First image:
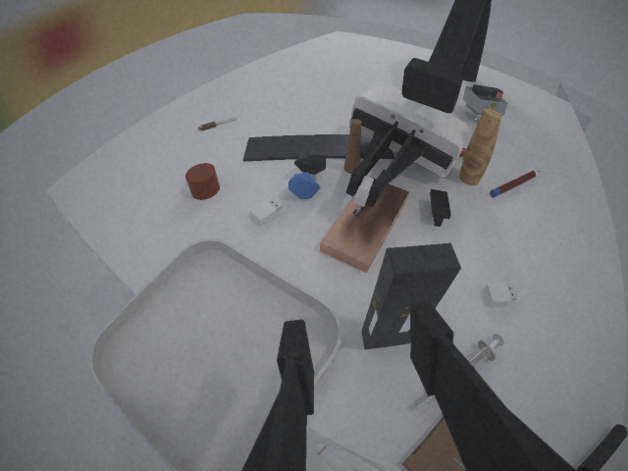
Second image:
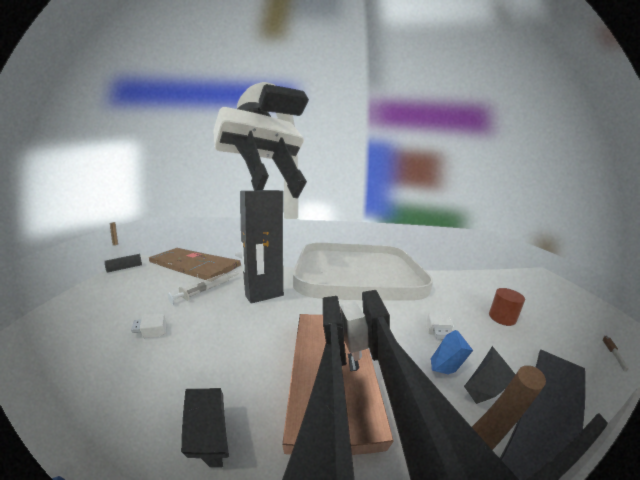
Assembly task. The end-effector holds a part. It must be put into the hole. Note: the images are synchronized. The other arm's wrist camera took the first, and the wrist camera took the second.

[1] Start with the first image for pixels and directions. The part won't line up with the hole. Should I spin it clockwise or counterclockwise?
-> Spin it 9° clockwise.

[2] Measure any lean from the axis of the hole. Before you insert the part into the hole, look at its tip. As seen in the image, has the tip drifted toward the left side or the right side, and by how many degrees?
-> The left side, 9 degrees

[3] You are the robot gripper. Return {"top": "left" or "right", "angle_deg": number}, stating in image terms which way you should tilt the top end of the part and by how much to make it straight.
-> {"top": "left", "angle_deg": 9}

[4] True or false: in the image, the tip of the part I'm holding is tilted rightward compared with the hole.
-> False

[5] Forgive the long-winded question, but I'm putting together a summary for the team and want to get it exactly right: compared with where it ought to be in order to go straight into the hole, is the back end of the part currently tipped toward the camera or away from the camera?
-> Toward

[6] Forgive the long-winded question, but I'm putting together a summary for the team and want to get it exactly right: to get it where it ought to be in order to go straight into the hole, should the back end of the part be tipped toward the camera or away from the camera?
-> Away
